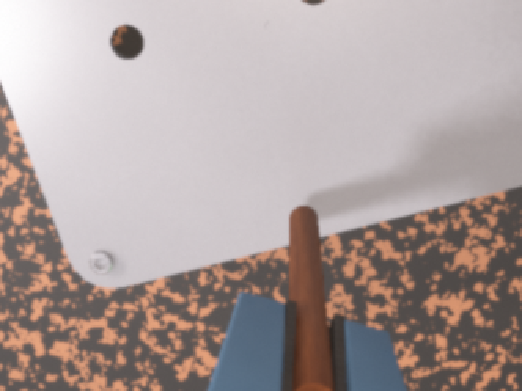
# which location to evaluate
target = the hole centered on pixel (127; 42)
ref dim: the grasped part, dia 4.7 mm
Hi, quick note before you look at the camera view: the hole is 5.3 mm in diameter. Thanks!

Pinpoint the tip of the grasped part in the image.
[303, 219]
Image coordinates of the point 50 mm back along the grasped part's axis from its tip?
[309, 336]
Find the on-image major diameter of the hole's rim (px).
36 px
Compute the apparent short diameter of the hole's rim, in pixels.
33 px
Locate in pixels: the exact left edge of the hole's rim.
[110, 42]
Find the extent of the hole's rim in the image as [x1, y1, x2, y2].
[110, 24, 144, 59]
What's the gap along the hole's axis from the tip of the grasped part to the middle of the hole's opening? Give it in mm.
Unclear from nearly end-on: probably 0 to 14 mm. A side view would help.
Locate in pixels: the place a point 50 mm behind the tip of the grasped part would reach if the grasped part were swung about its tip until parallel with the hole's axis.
[302, 351]
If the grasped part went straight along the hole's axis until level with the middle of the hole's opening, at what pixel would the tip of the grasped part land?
[303, 208]
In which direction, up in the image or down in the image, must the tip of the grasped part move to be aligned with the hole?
up
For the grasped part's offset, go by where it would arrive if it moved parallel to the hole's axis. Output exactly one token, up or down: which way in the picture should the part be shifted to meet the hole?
up
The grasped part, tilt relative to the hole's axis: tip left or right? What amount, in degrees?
left, 1°
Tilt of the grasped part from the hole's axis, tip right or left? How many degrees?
left, 1°
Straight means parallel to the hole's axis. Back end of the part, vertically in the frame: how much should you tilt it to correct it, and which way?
2°, down
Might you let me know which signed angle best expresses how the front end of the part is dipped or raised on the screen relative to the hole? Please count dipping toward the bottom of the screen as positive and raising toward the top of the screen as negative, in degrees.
+2°
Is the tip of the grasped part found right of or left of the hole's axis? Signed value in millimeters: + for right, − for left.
28.3
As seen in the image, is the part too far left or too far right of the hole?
Too far right
